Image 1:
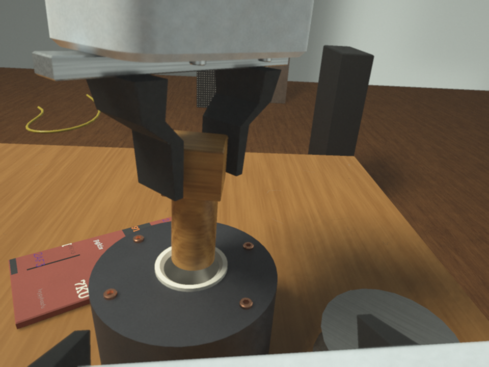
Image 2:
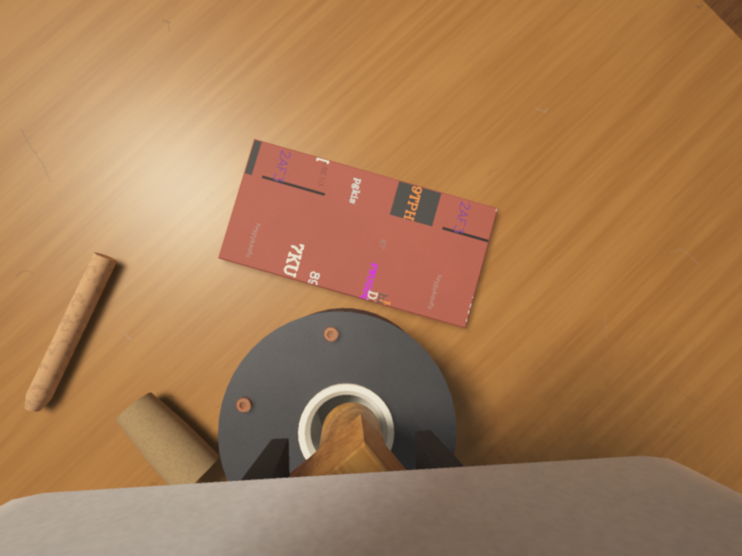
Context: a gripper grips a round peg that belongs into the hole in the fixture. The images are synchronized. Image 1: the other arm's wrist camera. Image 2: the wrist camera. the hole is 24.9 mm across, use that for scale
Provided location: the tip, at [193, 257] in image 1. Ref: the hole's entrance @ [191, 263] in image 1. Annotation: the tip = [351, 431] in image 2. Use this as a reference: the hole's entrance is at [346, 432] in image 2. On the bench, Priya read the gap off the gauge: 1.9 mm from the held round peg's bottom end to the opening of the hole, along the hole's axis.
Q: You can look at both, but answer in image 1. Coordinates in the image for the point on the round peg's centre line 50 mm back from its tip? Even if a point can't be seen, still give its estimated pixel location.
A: [196, 153]

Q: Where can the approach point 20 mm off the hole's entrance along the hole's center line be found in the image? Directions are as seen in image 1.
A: [191, 225]

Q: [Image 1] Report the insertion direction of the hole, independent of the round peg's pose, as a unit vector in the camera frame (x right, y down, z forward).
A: [-0.05, 0.90, 0.44]

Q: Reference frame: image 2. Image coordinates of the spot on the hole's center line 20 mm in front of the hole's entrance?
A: [343, 456]

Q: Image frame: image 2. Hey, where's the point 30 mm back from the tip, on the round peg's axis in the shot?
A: [353, 470]

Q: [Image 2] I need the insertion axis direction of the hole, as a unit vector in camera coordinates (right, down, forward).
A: [-0.02, 0.04, 1.00]

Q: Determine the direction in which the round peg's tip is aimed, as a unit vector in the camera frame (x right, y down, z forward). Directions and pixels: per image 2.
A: [-0.06, 0.04, 1.00]

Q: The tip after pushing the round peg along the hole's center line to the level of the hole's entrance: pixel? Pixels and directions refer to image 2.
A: [351, 430]

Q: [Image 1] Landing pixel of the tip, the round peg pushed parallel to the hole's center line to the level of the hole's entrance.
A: [193, 260]

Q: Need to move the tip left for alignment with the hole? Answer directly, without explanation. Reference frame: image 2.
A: yes

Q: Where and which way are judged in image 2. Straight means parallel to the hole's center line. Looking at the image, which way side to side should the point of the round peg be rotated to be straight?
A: Right

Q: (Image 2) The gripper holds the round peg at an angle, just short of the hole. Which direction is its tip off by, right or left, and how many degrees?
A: Left, 3 degrees

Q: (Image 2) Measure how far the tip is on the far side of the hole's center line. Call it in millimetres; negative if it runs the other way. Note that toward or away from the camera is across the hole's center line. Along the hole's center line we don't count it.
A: -1.1
